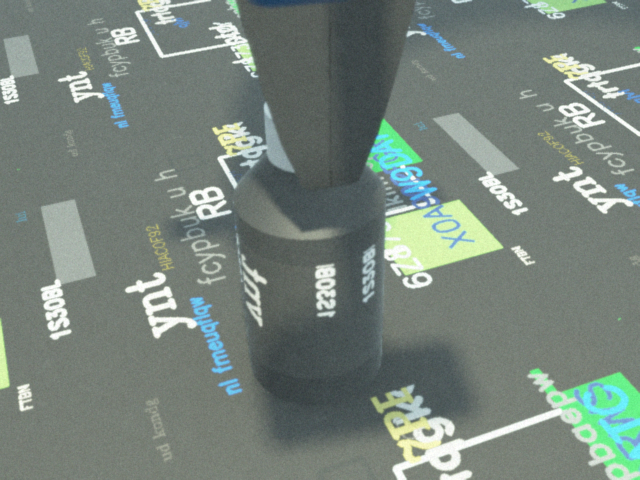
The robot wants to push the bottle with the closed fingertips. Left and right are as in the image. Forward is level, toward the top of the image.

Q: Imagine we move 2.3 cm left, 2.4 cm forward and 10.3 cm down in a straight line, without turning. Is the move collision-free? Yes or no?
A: No
